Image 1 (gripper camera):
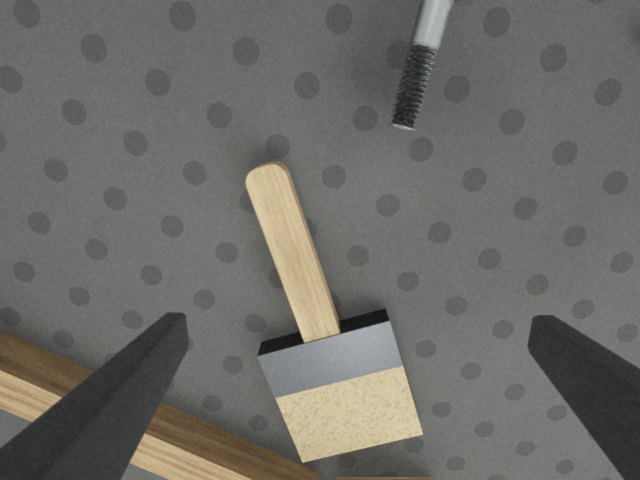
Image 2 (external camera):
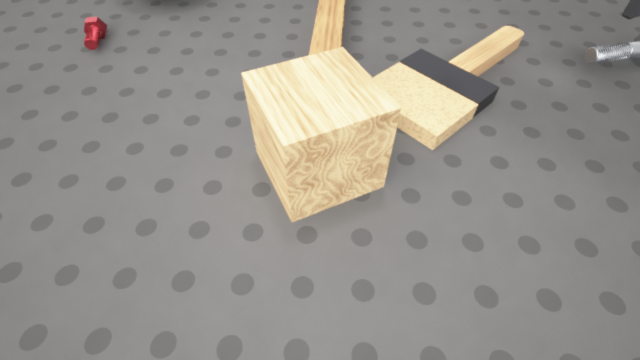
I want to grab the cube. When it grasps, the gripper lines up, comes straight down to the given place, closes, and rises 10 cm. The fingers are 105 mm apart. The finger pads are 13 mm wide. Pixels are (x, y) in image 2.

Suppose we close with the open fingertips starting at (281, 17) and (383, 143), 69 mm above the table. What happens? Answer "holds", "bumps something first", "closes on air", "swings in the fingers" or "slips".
closes on air
